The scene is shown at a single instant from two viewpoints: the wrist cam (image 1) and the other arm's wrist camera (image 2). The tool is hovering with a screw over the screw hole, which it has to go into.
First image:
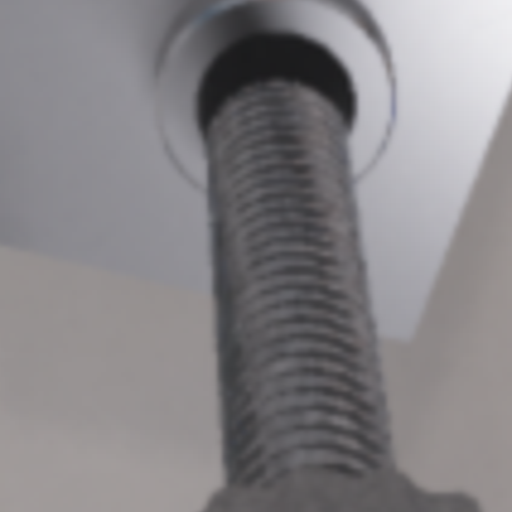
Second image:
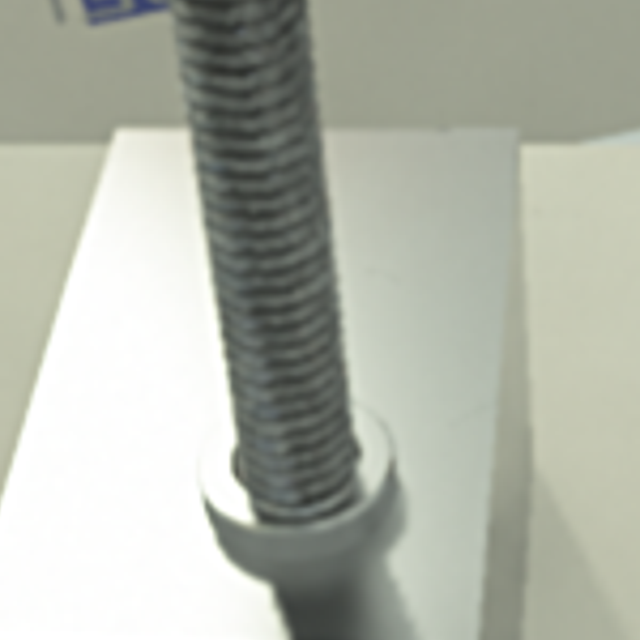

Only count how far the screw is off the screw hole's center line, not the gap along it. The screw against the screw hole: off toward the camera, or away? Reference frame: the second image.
toward the camera
